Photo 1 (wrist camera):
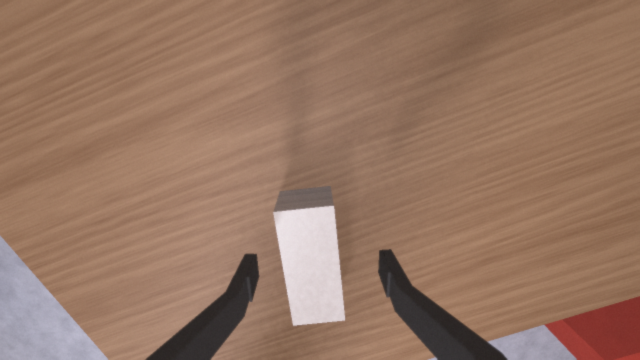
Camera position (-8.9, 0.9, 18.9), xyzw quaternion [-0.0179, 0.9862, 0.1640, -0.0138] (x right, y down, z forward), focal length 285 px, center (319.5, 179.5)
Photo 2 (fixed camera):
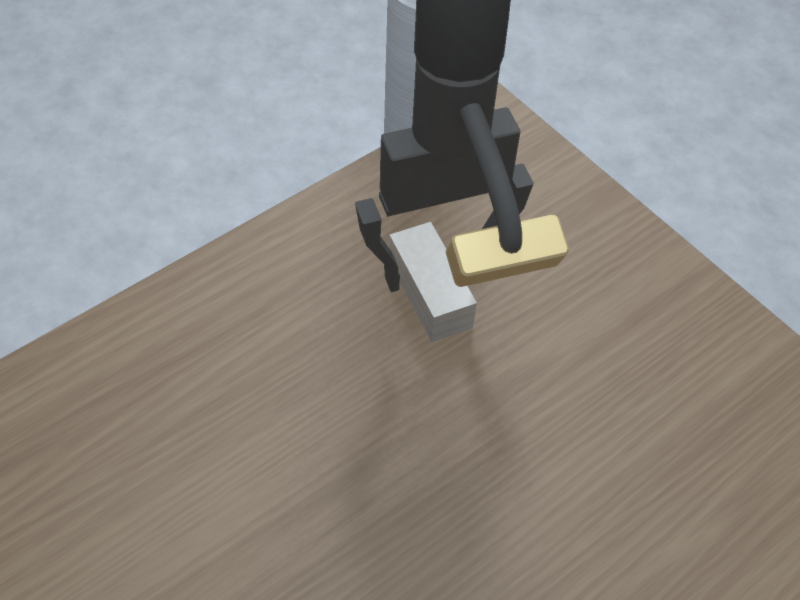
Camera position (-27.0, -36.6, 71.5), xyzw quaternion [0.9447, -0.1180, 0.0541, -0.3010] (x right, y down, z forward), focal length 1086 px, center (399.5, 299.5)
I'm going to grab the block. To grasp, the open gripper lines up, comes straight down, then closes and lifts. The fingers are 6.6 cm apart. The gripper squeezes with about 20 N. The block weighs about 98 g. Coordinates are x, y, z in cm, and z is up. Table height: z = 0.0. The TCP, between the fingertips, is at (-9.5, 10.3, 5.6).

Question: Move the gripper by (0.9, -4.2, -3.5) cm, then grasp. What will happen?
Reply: The fingers miss it, and close on air.

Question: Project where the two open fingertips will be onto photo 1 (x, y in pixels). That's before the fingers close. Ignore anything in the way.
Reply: (251, 172) and (358, 169)

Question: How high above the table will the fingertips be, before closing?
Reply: 2.2 cm
